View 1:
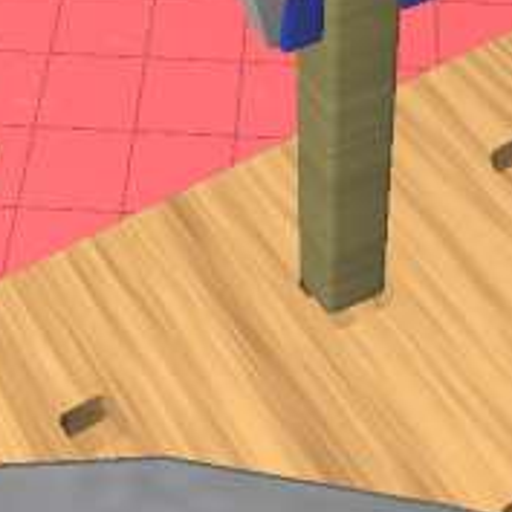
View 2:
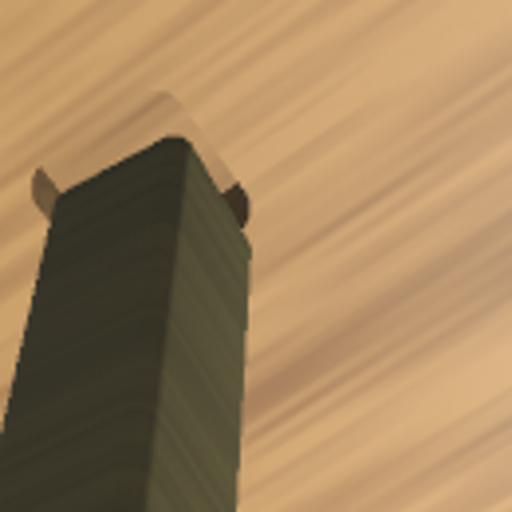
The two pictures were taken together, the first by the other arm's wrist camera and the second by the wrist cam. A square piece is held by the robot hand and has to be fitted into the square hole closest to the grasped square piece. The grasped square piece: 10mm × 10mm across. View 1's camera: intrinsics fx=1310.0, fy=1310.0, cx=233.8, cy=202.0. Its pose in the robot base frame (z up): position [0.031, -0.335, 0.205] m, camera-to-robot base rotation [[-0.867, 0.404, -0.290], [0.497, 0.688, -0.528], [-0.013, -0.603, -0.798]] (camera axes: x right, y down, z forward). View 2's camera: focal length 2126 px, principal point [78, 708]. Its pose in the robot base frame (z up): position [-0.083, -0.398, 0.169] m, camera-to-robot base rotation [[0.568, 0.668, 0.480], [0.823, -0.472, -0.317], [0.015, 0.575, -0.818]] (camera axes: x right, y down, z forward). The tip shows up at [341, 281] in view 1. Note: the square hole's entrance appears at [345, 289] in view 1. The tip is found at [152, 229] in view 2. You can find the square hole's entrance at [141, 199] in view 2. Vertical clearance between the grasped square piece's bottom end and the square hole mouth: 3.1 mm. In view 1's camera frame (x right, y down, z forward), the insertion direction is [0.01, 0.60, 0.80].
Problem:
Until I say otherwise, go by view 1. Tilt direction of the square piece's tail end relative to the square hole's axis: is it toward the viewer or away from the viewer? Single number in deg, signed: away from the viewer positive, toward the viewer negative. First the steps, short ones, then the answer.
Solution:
If it were straight, the square piece would be seen about 34° from end-on
It's seen about 40° from end-on
Its tail end leans 40 - 34 = 6° away from the viewer, so its tip points toward the viewer
=> 6
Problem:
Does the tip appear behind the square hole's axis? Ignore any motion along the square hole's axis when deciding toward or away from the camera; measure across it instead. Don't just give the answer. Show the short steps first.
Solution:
View 1: tip at [341, 281], square hole at [345, 289]
View 2: tip at [152, 229], square hole at [141, 199]
Let g be the gap along the axis, d the offset away from view 1's camera, and s the offset to the right in view 1
s ≈ -0.8 mm
In view 1 it looks 1.2 mm out along the axis: 0.55 g + 0.83 d = 1.2
In view 2 it looks 0.5 mm across the axis (right is positive): -0.99 d + 0.16 s = 0.5
Solving: g = 3.1 mm, d = -0.6 mm
=> no
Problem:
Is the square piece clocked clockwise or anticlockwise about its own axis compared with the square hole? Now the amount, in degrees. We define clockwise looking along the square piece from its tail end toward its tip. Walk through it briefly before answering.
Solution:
Across its tip, its midline runs from [311, 293] to [370, 269]
Matched to the square hole, that would run from [313, 295] to [368, 267]
So it's rolled about 5° clockwise
=> clockwise, 5°
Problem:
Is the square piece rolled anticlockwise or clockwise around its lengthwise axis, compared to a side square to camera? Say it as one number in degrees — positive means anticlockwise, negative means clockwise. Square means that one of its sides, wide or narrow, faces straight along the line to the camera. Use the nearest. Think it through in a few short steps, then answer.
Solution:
Across its tip, its midline runs from [311, 293] to [370, 269]
Square to the camera, that would run from [307, 280] to [374, 281]
So it's rolled about 30° anticlockwise
=> 30
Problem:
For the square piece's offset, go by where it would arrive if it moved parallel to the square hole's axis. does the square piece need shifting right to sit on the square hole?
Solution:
yes
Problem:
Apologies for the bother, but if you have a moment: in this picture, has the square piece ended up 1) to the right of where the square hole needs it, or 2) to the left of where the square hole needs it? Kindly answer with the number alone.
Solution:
2
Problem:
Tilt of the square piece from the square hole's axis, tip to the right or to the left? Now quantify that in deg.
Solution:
right, 3°
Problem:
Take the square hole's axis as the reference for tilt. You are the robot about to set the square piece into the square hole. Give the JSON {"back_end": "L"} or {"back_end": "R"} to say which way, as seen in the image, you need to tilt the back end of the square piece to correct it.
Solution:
{"back_end": "R"}
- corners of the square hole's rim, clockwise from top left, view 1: [293, 279], [355, 247], [398, 299], [335, 333]
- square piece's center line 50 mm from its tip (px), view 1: [346, 20]
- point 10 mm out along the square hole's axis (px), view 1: [349, 251]
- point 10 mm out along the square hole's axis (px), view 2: [147, 260]
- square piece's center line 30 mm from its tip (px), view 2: [118, 471]
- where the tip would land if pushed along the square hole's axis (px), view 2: [150, 211]
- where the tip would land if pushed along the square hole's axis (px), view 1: [340, 292]
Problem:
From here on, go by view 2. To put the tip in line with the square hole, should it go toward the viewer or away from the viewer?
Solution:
toward
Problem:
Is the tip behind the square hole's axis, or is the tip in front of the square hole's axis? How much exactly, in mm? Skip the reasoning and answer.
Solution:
behind, 0.9 mm
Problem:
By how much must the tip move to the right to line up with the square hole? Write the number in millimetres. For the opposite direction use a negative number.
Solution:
-0.5
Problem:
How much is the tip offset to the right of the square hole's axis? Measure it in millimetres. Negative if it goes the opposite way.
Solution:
0.5
